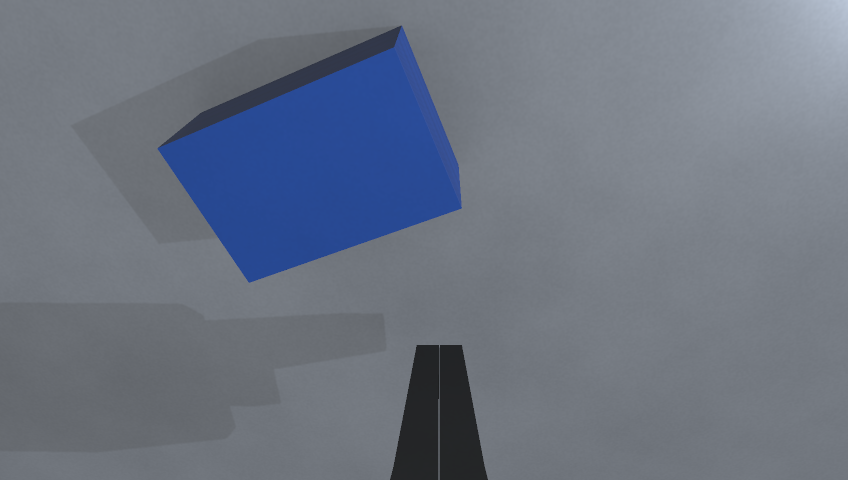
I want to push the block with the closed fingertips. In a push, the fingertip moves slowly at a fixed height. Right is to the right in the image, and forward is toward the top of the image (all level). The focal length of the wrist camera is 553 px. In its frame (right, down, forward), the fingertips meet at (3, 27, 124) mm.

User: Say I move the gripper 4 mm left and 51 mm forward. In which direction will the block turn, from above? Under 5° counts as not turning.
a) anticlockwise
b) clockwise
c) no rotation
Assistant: a

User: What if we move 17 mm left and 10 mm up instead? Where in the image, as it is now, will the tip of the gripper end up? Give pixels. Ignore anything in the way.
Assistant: (356, 394)
